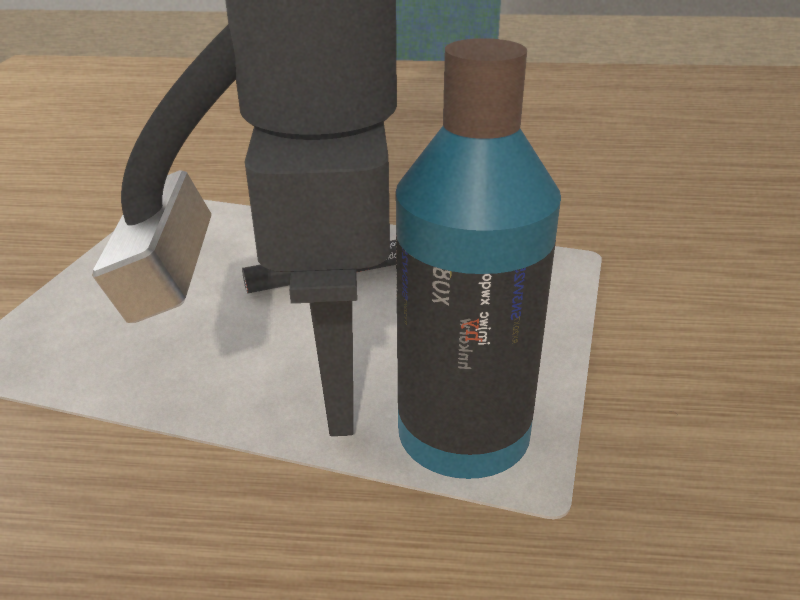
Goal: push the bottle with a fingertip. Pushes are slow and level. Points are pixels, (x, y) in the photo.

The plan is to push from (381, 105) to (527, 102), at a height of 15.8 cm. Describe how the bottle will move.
It starts to tip over.
